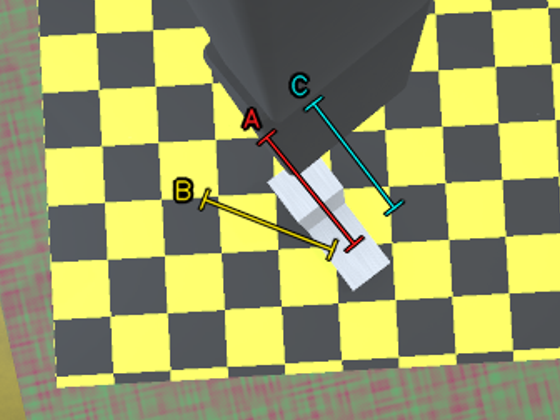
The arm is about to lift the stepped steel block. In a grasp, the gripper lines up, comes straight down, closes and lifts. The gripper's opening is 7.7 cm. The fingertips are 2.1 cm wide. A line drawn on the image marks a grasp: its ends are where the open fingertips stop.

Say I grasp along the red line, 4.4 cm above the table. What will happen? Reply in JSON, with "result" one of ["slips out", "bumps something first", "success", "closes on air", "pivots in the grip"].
{"result": "success"}
